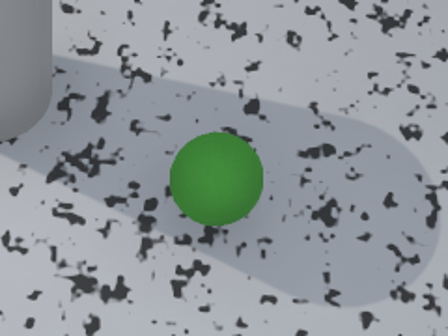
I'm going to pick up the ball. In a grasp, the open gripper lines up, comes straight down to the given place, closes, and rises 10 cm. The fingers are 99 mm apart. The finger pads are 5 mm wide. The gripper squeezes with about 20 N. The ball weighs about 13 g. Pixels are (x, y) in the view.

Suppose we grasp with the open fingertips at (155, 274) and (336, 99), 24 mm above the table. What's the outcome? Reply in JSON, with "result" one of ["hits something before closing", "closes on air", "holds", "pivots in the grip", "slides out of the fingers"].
{"result": "slides out of the fingers"}
